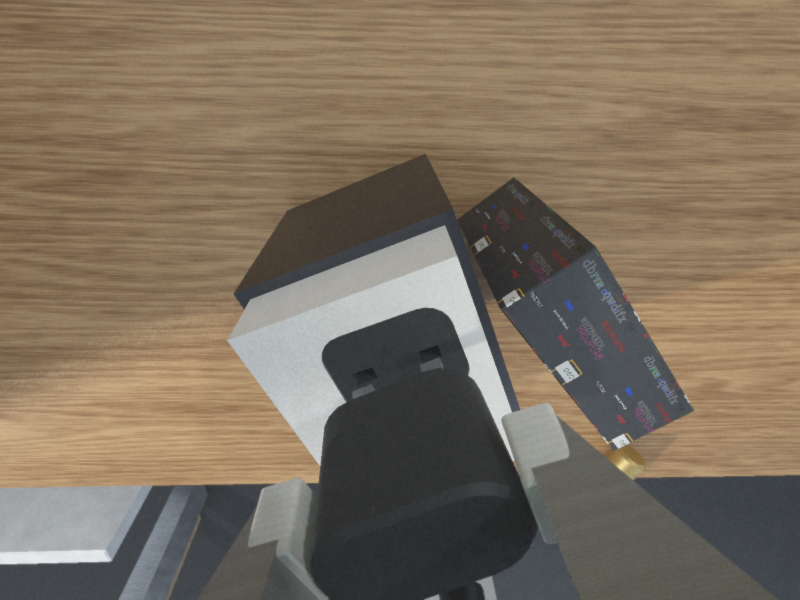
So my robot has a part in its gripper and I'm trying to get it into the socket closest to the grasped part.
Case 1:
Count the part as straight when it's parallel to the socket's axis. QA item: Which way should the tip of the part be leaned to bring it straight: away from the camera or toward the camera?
The tip should be leaned 5° toward the camera.
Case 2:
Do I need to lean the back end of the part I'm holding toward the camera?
No.
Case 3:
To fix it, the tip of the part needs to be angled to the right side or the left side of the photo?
It needs to be angled to the right side.
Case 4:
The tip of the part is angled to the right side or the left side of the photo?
It is angled to the left side.
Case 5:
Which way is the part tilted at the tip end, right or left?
Left
